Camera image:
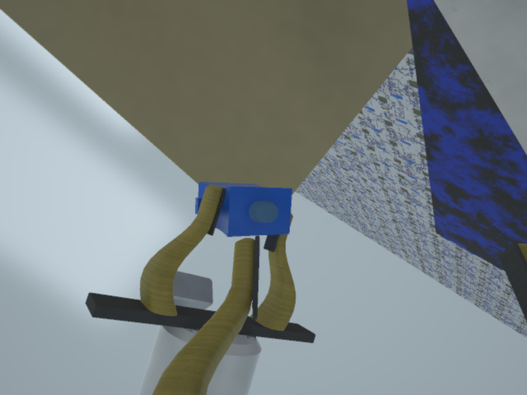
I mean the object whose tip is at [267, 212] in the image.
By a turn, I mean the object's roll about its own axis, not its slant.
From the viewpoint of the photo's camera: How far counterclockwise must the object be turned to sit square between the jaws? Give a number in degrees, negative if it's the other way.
-16
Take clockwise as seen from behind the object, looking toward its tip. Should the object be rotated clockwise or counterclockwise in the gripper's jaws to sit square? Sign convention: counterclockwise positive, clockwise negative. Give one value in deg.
16
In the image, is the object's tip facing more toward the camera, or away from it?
toward
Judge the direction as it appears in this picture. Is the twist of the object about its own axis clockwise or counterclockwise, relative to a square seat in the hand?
counterclockwise
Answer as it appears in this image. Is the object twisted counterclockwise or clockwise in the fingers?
counterclockwise
